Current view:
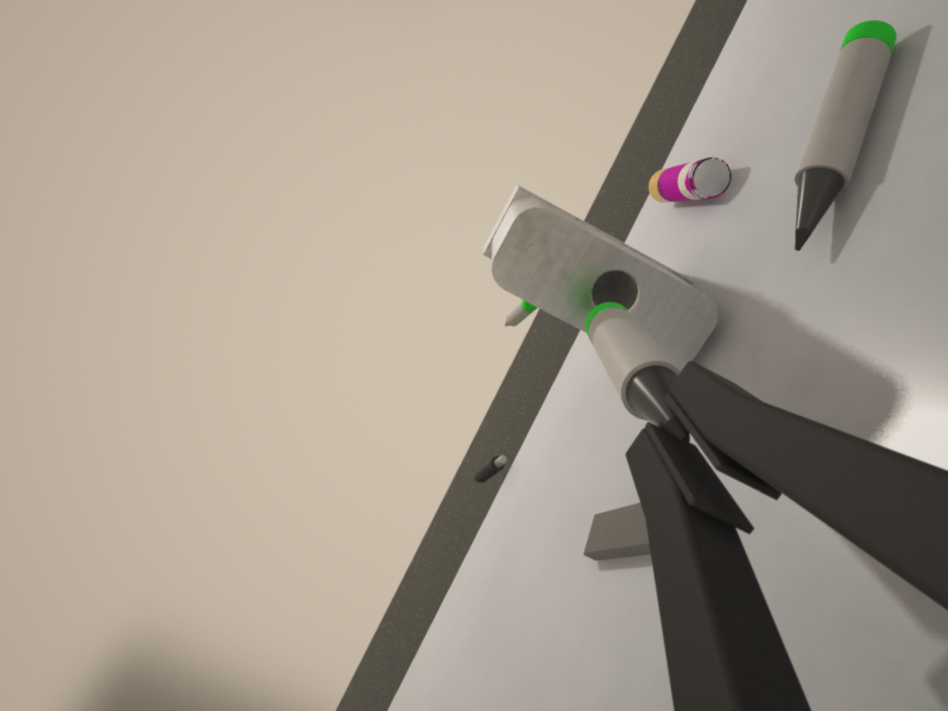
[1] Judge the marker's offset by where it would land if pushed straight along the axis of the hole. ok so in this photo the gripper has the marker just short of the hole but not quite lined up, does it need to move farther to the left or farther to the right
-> farther to the right

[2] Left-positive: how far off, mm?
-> 5.0 mm

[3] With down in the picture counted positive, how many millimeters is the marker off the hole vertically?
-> 6.5 mm

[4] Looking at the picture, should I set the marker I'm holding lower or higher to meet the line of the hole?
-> higher
